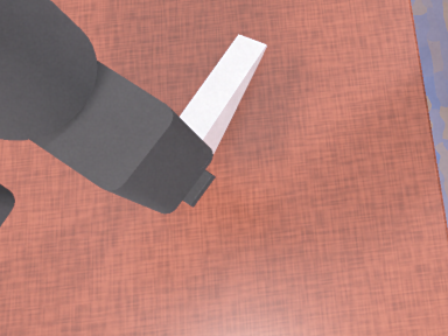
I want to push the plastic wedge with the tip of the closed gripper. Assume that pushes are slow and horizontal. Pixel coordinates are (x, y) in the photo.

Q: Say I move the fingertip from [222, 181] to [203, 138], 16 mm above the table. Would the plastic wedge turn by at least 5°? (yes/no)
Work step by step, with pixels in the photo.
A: In the photo, it goes mostly up.
The center of mass is at [214, 105].
The push's line passes left of the center of mass.
Pushing up, left of the center of mass, turns it clockwise.
Answer: yes
